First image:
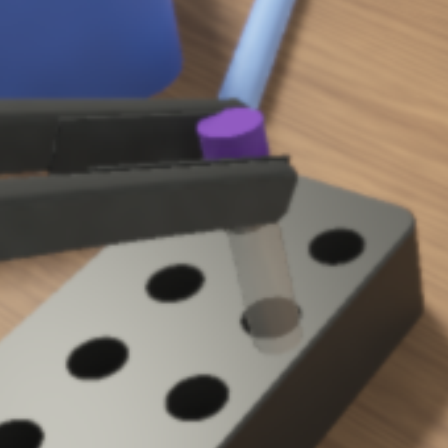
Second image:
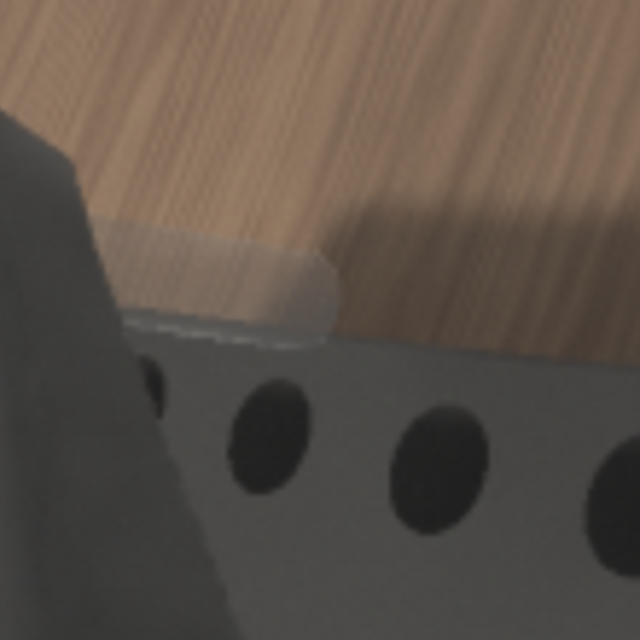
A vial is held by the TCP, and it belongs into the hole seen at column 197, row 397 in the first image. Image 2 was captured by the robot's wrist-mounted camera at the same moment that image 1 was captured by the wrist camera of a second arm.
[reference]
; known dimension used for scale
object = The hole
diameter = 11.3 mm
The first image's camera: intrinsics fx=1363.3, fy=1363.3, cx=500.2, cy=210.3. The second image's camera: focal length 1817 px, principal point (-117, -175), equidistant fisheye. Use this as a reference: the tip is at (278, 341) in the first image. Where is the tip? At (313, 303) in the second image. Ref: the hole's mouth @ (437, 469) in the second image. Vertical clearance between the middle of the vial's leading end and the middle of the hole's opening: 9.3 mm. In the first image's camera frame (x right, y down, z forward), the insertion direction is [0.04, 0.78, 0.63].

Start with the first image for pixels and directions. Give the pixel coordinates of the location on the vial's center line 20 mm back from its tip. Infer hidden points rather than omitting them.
(256, 242)
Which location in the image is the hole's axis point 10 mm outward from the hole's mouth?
(186, 357)
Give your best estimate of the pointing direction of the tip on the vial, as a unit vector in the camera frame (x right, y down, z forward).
[0.10, 0.86, 0.50]
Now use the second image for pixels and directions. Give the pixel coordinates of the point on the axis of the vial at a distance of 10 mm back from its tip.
(217, 287)
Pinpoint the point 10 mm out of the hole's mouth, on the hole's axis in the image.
(355, 446)
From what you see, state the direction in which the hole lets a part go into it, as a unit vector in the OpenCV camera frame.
[0.84, 0.39, 0.38]
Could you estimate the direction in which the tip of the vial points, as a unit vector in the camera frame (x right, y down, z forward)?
[0.91, 0.25, 0.32]
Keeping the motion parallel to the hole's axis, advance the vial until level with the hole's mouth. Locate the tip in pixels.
(387, 328)
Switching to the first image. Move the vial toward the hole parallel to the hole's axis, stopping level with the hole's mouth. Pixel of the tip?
(285, 379)
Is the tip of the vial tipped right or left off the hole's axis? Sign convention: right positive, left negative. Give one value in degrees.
0.7
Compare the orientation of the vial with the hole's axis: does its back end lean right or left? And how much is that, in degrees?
0.7° left
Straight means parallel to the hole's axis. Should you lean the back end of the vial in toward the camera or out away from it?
toward
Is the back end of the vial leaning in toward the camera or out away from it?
away
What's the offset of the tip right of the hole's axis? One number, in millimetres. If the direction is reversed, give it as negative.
15.5
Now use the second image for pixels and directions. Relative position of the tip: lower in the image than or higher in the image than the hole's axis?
higher
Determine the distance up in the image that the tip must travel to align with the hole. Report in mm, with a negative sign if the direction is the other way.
-10.4
